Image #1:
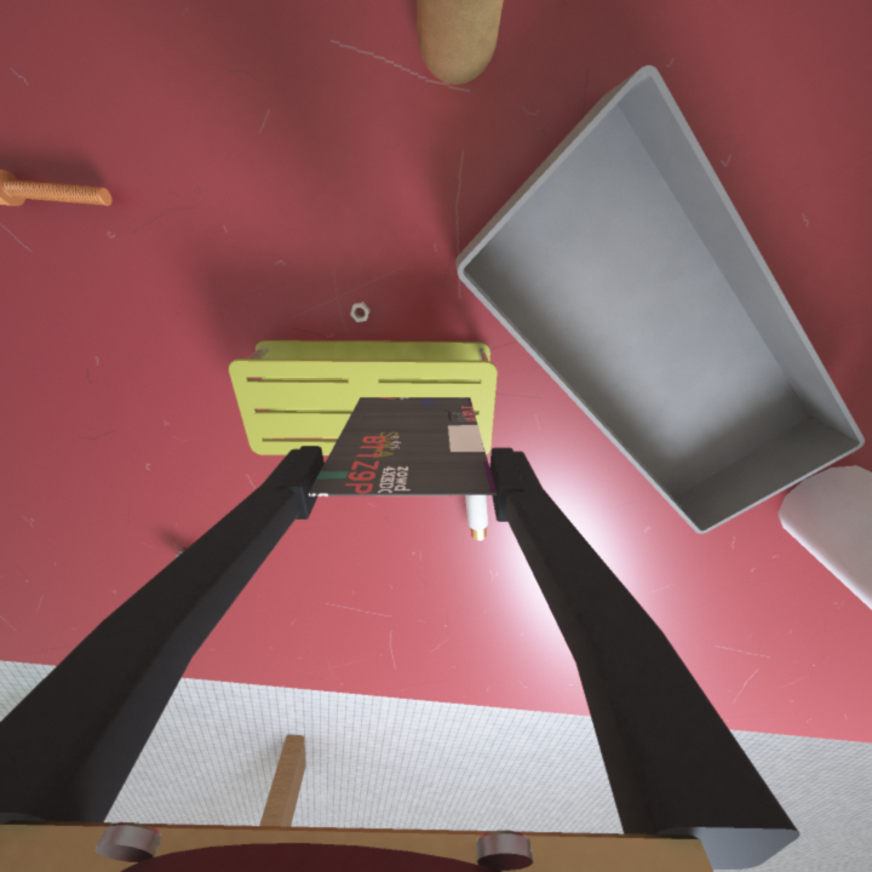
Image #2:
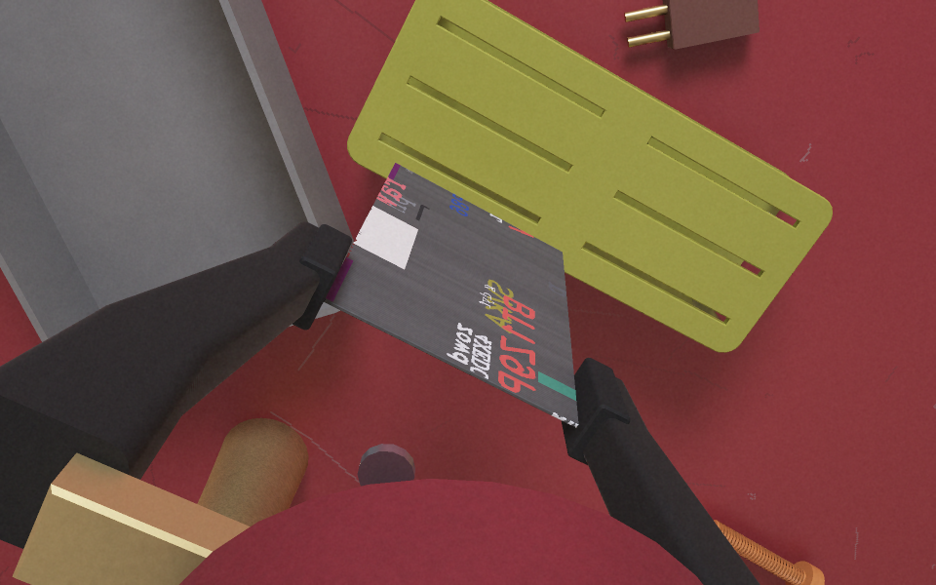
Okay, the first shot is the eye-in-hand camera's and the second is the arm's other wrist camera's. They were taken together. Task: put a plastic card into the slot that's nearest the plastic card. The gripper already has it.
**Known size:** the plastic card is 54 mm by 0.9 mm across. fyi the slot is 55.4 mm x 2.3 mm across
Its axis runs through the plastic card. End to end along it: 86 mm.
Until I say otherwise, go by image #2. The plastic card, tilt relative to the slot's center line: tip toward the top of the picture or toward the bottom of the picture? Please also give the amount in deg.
Up, 4°

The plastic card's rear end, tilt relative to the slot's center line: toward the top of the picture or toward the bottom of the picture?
Down

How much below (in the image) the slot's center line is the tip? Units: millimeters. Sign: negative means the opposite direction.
3.0

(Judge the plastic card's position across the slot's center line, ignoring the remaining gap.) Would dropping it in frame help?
No

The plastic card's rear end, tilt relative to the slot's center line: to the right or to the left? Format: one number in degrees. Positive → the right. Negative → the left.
-4

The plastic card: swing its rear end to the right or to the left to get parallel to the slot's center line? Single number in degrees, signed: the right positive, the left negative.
4
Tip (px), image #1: (415, 397)
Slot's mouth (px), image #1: (429, 381)
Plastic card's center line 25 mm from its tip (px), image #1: (412, 416)
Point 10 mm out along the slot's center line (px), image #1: (428, 388)
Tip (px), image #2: (479, 209)
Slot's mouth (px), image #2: (461, 180)
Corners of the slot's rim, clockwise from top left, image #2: (382, 133), (540, 218), (537, 224), (379, 140)
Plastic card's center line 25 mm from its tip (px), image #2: (474, 242)
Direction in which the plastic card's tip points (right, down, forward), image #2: [0.07, -0.43, 0.90]
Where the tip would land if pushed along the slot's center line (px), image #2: (479, 189)
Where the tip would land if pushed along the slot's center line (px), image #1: (417, 380)

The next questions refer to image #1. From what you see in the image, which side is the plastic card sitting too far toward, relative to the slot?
The left

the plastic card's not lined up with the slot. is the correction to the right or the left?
to the right
